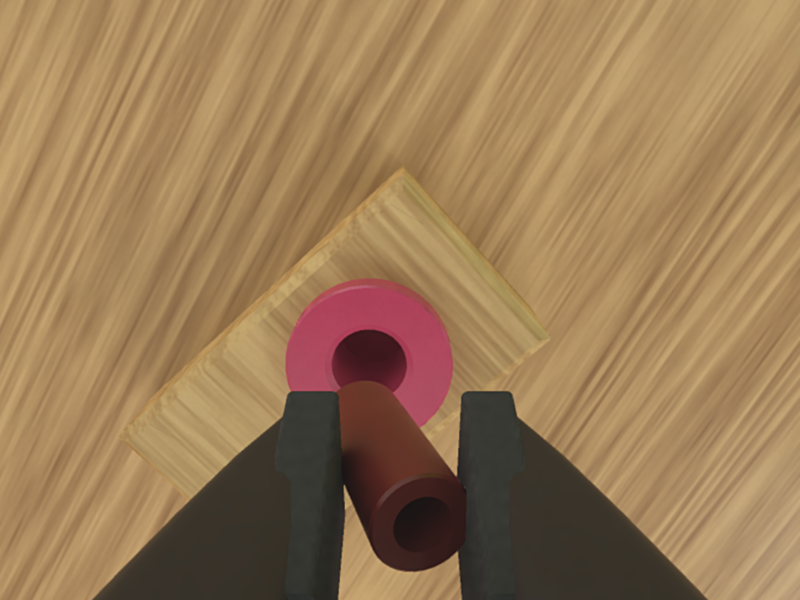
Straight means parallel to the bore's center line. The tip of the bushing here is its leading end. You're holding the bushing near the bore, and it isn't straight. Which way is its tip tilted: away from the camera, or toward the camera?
away
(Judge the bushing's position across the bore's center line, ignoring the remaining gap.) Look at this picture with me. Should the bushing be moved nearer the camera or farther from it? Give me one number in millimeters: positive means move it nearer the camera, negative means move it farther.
-3.7 mm
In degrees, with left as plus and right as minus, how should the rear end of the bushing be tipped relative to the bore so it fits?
+16°
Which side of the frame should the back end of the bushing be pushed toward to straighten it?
Left
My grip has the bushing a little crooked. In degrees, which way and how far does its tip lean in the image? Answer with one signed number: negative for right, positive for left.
16°
